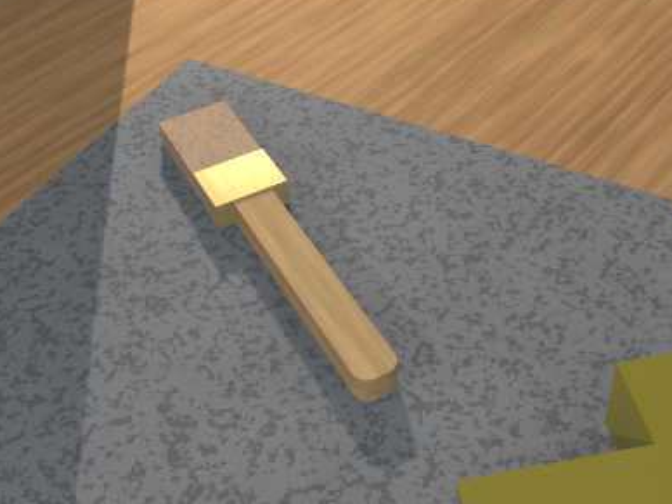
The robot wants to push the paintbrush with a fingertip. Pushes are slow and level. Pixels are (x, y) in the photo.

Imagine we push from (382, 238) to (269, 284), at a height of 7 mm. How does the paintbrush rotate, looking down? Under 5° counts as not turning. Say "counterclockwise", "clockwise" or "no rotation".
clockwise
